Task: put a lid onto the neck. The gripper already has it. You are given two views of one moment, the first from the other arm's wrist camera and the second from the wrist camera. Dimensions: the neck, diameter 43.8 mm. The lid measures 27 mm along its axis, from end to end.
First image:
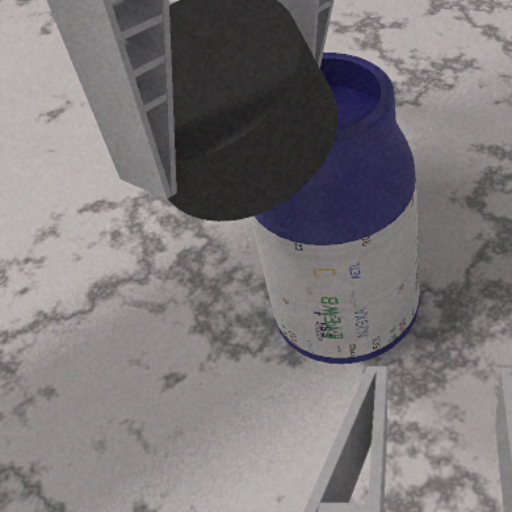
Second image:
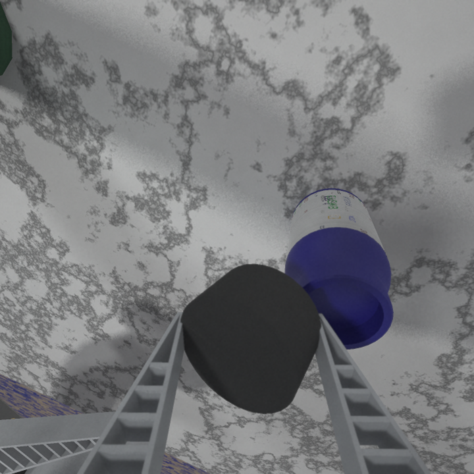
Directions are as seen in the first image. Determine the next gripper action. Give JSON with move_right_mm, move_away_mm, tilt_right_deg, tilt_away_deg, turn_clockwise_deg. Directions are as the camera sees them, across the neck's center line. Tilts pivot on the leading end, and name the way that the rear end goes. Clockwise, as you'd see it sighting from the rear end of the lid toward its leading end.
{"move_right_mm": 21.8, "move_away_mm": 24.6, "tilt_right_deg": 15, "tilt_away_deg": 12, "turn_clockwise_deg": 0}
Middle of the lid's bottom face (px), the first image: (245, 135)
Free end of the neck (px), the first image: (319, 93)
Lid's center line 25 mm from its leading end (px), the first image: (201, 75)
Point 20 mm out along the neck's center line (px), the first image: (312, 36)
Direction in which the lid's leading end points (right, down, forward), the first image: [0.24, 0.52, 0.82]
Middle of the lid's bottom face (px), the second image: (264, 315)
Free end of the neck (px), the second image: (340, 316)
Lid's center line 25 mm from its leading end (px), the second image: (235, 352)
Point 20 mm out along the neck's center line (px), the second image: (344, 351)
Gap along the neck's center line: 9.2 mm
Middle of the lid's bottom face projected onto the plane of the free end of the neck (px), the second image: (267, 302)
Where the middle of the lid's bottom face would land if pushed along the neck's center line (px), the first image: (251, 161)

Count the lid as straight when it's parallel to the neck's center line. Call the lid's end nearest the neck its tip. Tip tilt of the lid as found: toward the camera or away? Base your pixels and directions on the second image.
As found, the tip is tilted 6.5° away from the camera.

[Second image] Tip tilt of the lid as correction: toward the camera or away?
As correction, the tip should be tilted 6.5° toward the camera.
